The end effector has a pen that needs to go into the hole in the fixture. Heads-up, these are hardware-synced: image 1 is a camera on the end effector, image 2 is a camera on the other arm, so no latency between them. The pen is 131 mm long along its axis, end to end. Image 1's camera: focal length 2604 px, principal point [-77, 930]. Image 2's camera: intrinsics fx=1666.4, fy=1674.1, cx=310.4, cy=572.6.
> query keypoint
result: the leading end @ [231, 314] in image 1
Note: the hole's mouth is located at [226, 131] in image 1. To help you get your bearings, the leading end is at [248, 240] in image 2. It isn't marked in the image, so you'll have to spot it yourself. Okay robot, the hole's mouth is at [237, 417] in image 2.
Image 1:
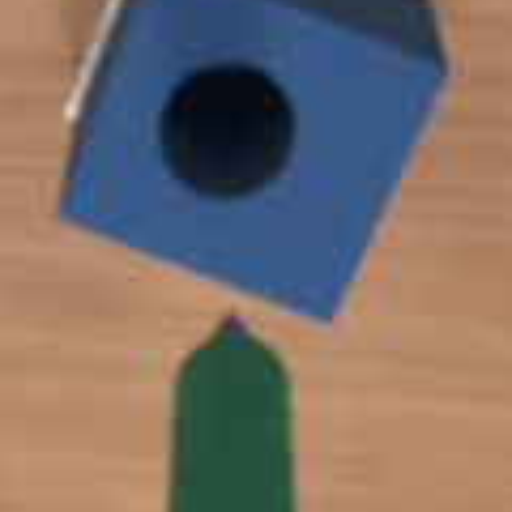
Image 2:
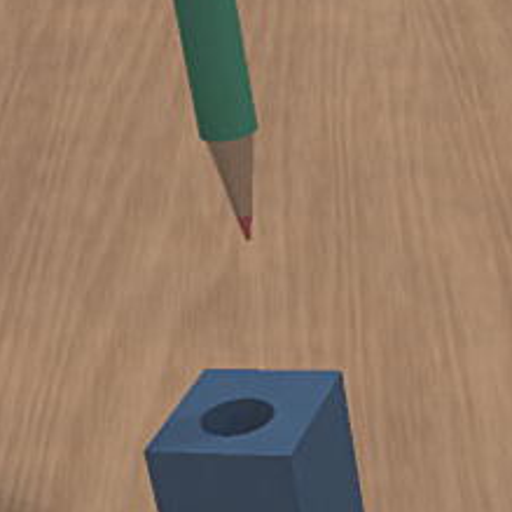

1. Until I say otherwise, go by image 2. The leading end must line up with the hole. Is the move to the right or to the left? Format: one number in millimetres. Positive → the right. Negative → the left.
-8.0
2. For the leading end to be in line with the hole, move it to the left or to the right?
left
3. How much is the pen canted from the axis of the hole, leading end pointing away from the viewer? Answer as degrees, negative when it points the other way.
0
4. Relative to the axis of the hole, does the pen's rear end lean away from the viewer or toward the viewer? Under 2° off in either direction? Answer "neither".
neither
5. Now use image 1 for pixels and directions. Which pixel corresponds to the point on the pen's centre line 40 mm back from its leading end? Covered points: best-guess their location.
[231, 479]
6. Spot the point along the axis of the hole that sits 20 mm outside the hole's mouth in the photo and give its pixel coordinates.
[226, 188]
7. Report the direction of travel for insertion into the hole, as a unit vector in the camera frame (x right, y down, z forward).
[0.10, -0.53, 0.84]
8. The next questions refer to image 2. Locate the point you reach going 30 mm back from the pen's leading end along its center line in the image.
[217, 70]
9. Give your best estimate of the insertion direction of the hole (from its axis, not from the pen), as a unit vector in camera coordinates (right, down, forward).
[0.15, 0.82, 0.55]
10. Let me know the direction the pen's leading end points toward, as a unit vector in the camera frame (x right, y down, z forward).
[0.15, 0.82, 0.55]
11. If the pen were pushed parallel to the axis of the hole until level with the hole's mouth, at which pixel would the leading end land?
[279, 408]
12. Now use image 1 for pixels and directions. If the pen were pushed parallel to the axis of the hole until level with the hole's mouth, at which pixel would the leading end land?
[232, 208]
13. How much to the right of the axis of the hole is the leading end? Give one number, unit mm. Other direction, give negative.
0.6
